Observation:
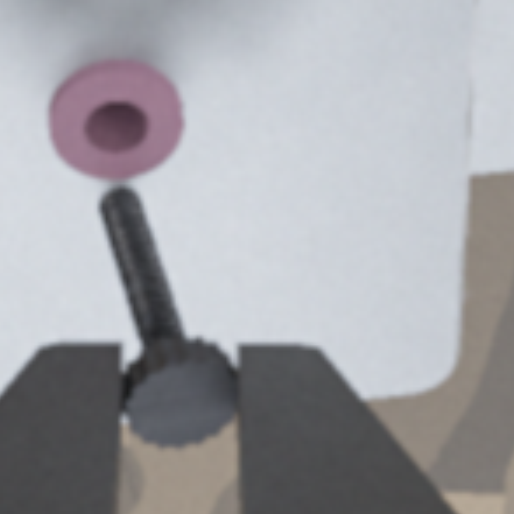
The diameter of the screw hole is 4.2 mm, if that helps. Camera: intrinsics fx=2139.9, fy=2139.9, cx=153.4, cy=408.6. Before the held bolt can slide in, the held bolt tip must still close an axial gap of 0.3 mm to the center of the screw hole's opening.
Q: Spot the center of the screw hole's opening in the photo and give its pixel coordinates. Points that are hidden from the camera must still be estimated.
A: (116, 127)

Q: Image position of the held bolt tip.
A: (118, 202)

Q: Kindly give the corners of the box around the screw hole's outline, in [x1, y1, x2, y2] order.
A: [84, 100, 149, 153]

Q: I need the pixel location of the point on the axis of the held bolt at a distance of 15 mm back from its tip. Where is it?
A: (167, 354)

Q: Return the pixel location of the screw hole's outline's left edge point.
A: (84, 130)

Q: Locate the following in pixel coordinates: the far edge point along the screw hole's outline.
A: (119, 152)

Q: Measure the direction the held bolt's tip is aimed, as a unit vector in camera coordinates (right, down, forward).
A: [-0.21, -0.68, 0.70]

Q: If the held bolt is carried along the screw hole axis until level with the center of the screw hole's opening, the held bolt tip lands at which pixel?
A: (118, 199)

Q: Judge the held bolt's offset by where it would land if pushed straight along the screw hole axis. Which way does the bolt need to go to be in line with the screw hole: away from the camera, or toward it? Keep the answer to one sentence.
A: It needs to go toward the camera.

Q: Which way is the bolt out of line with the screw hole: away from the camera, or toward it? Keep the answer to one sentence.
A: It is out of line away from the camera.

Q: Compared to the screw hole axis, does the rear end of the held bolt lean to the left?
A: No
